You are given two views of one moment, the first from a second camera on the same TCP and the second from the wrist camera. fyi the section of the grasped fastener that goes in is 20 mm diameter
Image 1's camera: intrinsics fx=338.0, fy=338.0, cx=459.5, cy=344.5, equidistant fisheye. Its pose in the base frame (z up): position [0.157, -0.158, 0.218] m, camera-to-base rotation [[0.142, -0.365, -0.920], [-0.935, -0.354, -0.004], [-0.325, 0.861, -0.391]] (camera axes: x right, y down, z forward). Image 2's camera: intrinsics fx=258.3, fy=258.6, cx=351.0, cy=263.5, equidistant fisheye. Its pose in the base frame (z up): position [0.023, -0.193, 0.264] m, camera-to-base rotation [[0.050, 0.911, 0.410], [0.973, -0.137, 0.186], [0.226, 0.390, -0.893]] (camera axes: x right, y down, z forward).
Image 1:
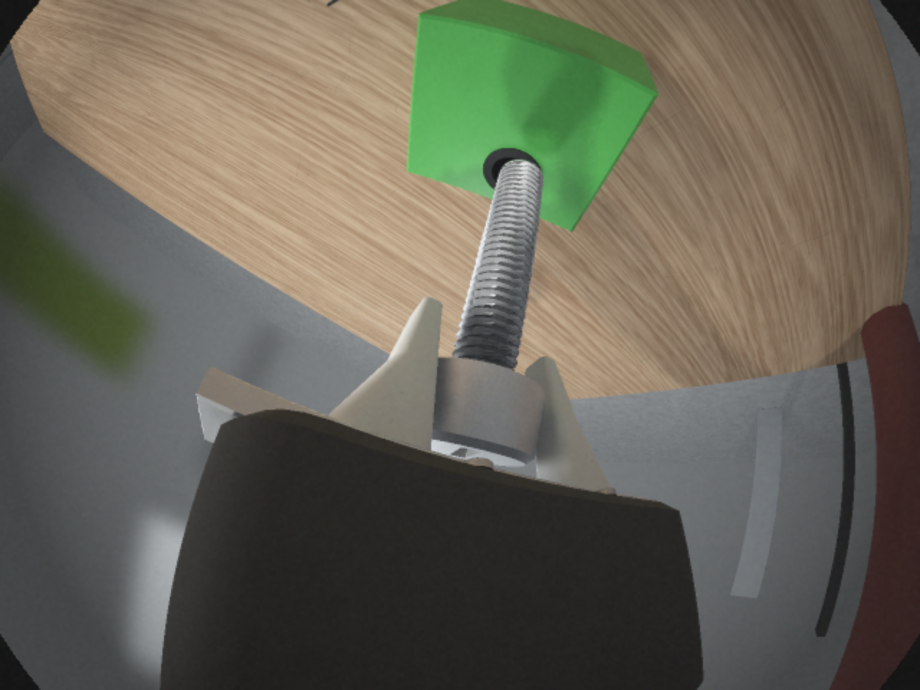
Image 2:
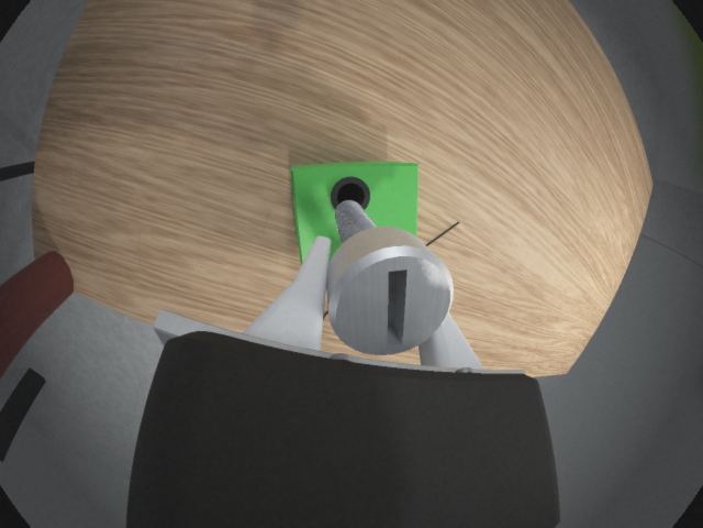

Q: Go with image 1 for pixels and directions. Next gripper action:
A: Swing the grasped fastener's tail end 6° left, pivoting on its tip. Move the grasped fastener 0.0045 m left and 0.0099 m away from the camera. Then slide it straight in.
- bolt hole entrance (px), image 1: [511, 174]
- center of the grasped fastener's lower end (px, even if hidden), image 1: [521, 176]
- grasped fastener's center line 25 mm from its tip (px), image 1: [514, 212]
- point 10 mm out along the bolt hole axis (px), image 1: [507, 186]
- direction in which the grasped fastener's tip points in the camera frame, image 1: [0.23, -0.89, 0.40]
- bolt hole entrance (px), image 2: [350, 196]
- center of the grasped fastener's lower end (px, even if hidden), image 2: [348, 213]
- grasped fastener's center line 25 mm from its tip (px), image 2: [353, 223]
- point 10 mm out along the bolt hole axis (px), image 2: [354, 198]
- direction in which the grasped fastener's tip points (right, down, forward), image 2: [-0.13, -0.41, 0.90]
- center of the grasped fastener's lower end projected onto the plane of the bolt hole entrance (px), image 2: [345, 210]
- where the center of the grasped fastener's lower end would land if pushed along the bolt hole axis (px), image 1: [526, 163]
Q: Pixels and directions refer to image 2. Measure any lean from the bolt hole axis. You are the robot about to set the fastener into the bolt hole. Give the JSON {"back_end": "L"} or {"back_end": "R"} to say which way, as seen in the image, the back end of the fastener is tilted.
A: {"back_end": "L"}
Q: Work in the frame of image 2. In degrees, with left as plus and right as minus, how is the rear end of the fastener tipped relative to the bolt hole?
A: +6°
